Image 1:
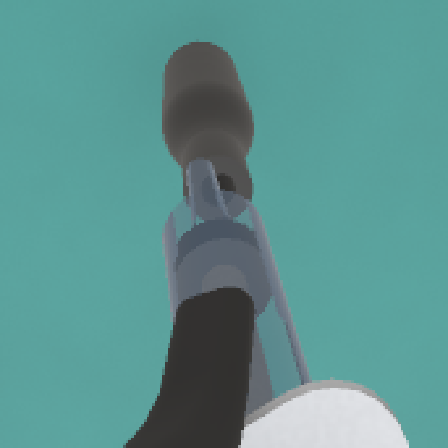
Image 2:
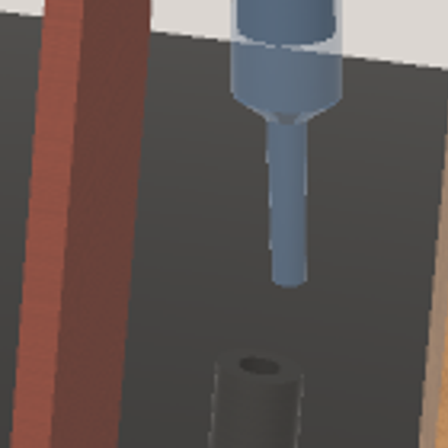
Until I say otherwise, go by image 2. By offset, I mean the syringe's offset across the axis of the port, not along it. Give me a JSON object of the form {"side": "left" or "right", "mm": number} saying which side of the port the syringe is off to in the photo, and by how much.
{"side": "right", "mm": 3}
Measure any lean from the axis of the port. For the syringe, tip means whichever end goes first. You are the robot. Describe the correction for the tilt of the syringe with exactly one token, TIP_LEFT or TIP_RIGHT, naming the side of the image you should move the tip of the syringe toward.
TIP_LEFT
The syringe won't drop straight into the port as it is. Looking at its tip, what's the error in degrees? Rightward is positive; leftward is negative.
+5°
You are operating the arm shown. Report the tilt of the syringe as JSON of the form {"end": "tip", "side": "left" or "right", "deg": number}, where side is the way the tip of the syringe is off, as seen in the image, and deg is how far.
{"end": "tip", "side": "right", "deg": 5}
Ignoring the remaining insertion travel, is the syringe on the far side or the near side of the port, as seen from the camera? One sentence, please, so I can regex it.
It is on the far side.
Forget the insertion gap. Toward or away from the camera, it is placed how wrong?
Too far away from the camera
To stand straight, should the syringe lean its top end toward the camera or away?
away
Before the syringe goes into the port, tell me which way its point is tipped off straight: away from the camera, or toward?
Away
